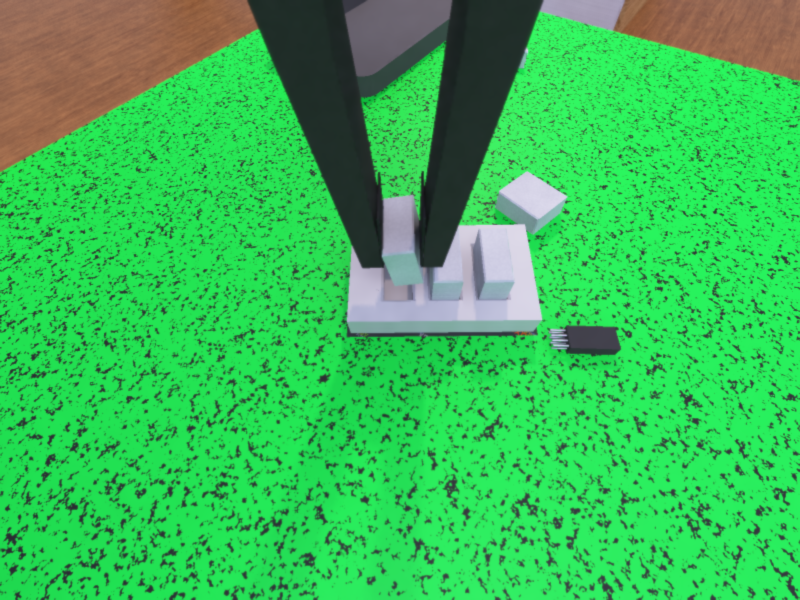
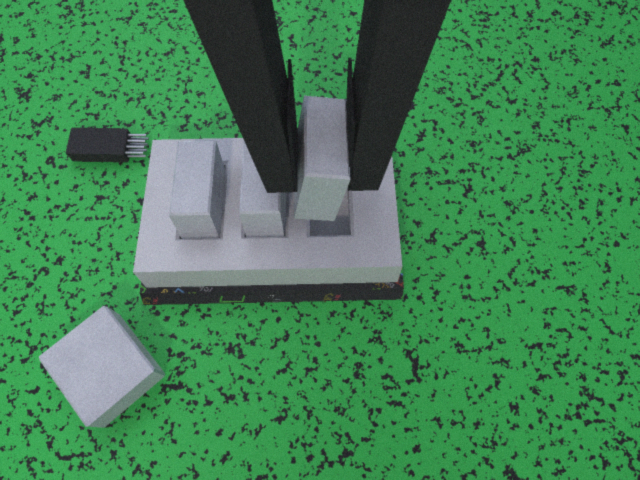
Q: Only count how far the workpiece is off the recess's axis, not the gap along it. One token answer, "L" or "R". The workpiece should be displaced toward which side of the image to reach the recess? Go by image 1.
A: L
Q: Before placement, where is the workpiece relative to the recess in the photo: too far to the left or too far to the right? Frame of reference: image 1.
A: It's too far to the right.
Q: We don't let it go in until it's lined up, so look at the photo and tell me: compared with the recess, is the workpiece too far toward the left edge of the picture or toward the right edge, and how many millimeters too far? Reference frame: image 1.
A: Toward the right edge, 5 mm
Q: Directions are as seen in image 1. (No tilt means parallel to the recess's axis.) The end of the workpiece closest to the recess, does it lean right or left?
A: It leans right.
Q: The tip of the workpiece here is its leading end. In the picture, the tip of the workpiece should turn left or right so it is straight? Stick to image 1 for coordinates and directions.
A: left
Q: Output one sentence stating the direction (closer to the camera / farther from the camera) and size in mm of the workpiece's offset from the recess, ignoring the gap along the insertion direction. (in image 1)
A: The workpiece is 1 mm farther from the camera.
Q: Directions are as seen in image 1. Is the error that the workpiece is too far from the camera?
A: Yes
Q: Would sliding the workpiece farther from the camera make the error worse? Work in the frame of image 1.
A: Yes
